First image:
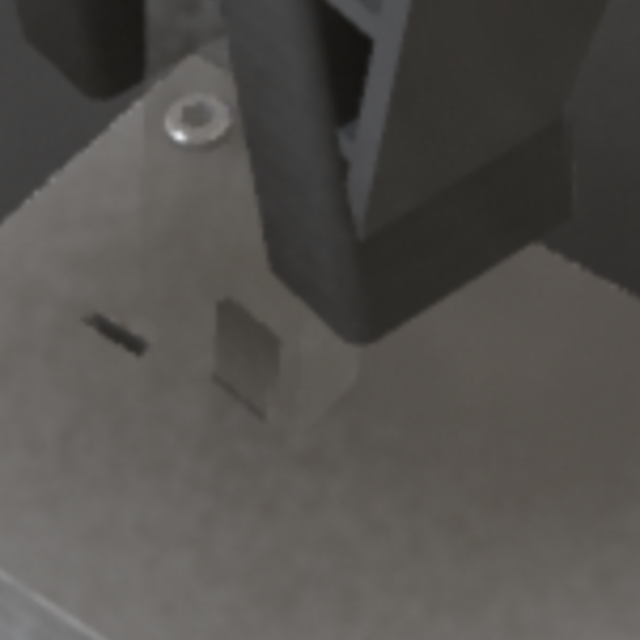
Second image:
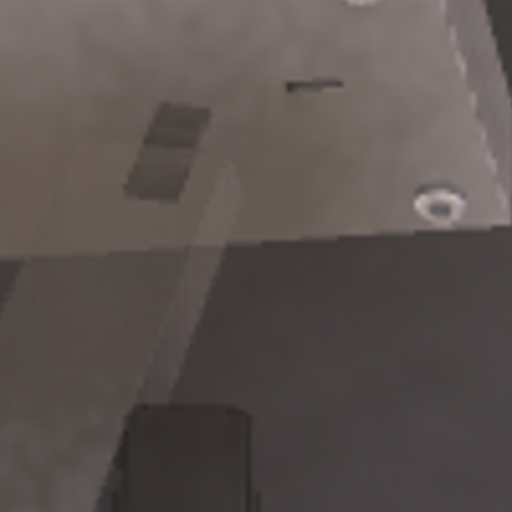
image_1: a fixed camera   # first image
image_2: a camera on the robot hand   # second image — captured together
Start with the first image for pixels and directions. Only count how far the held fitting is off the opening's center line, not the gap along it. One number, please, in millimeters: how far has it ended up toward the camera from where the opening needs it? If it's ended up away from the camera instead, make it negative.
+8.1 mm
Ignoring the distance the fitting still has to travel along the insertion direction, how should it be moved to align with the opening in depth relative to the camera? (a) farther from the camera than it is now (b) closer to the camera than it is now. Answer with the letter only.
a
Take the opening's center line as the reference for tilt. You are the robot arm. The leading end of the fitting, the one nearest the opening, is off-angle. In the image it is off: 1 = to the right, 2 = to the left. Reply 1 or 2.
2
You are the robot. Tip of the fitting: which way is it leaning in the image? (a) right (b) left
b
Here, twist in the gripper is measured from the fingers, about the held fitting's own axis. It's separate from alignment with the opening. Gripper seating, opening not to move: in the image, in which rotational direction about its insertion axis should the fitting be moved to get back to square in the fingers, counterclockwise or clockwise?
Clockwise
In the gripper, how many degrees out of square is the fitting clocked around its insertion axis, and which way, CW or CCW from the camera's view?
12° CCW
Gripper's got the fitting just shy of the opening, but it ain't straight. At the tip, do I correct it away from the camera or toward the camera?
Toward
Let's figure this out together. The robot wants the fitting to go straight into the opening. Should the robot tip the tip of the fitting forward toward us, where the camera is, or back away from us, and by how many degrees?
Forward toward us, 8 degrees.
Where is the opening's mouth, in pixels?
[117, 332]
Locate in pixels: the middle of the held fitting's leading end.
[243, 397]
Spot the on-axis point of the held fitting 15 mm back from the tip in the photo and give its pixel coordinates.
[252, 267]
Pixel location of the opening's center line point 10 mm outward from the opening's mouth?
[98, 231]
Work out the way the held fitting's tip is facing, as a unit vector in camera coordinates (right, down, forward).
[-0.08, 0.61, 0.79]
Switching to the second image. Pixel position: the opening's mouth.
[312, 86]
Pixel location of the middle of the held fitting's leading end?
[186, 108]
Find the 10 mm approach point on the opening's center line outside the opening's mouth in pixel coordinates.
[300, 186]
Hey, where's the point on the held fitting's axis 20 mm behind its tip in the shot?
[101, 314]
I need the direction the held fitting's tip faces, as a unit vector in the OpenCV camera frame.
[0.26, -0.71, 0.66]
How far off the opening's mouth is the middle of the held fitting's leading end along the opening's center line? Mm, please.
1.2 mm
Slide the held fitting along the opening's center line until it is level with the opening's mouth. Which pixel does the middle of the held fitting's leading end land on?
[188, 97]
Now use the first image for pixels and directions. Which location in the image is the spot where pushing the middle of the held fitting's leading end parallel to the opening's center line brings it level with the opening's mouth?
[245, 409]
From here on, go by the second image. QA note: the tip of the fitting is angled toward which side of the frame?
Right
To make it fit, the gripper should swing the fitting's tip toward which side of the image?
Left
